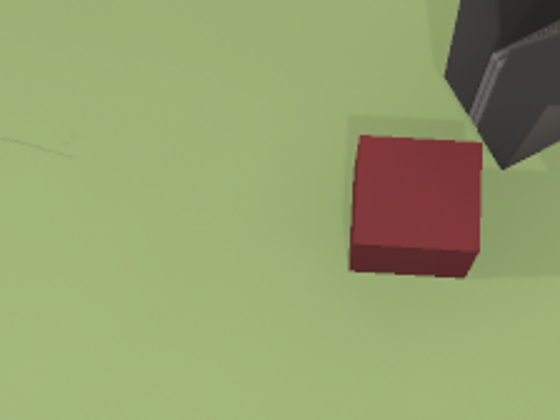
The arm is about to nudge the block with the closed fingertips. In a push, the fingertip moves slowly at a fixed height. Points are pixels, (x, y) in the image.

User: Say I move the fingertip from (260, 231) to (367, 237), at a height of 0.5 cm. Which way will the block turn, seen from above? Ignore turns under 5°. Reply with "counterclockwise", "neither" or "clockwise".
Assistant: counterclockwise
